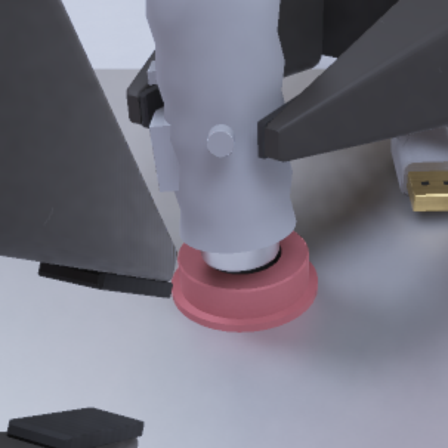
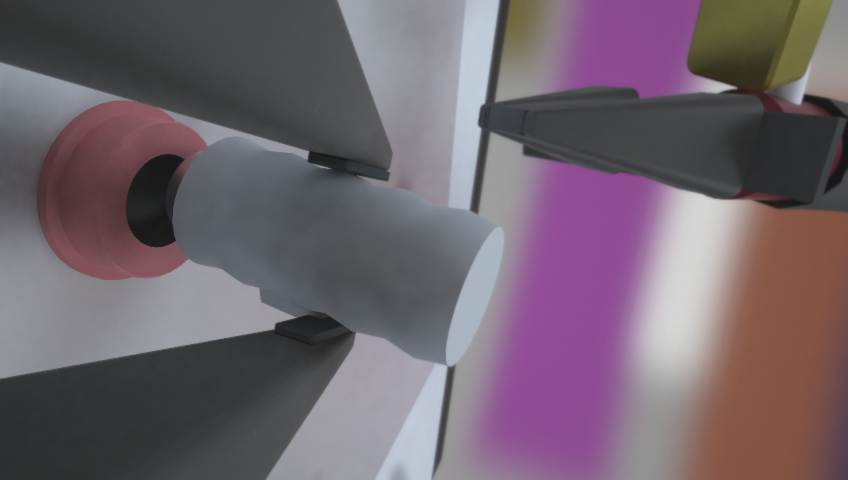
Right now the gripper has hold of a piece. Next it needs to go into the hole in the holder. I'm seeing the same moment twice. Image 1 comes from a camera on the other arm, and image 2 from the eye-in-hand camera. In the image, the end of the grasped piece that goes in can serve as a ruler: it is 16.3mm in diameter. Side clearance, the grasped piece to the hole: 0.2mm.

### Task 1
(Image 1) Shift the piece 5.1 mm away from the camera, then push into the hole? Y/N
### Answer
No. Swing the piece's tail end 3 deg right and 6 deg towards the camera, pivoting on its tip. Then make that move, and guide it straight in.
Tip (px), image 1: (240, 252)
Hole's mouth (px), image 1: (242, 252)
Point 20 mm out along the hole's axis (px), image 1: (238, 167)
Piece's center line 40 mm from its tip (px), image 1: (218, 56)
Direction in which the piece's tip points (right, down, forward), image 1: [0.10, 0.83, 0.55]
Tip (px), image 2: (200, 192)
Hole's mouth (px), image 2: (165, 201)
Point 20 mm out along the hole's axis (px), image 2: (262, 225)
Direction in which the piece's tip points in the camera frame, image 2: [-0.89, -0.32, 0.32]
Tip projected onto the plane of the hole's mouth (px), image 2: (186, 189)
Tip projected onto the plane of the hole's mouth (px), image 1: (241, 265)
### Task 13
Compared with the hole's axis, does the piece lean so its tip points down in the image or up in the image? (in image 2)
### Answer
Up
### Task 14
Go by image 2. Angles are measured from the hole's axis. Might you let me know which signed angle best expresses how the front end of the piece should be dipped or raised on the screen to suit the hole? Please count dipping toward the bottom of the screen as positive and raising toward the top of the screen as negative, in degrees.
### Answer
+6°
